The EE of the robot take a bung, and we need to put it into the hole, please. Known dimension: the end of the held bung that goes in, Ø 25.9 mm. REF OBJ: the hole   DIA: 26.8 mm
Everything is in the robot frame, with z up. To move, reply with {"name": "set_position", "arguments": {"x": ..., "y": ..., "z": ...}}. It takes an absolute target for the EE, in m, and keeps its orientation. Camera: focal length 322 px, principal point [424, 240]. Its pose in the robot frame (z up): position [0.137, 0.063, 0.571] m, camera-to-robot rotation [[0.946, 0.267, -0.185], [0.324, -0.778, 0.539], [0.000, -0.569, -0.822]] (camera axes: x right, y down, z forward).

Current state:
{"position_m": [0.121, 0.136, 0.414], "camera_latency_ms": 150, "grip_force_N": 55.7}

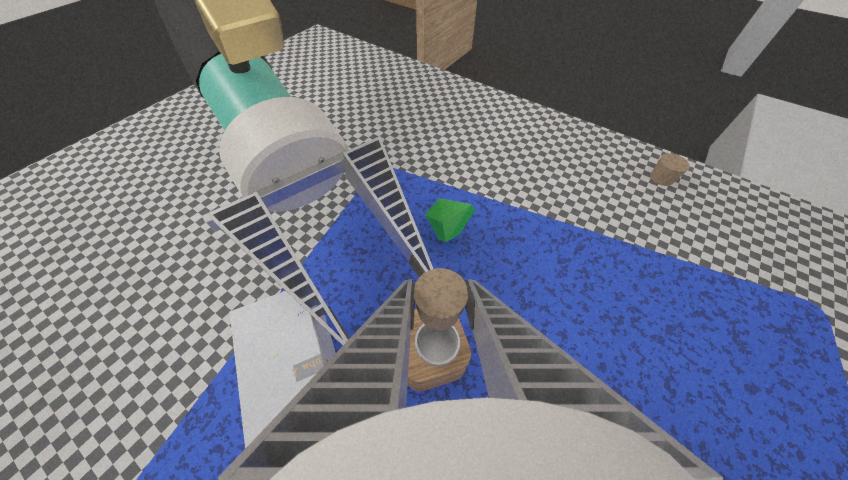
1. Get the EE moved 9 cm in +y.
{"name": "set_position", "arguments": {"x": 0.121, "y": 0.226, "z": 0.414}}
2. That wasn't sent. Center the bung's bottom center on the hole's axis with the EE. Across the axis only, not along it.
{"name": "set_position", "arguments": {"x": 0.123, "y": 0.132, "z": 0.414}}
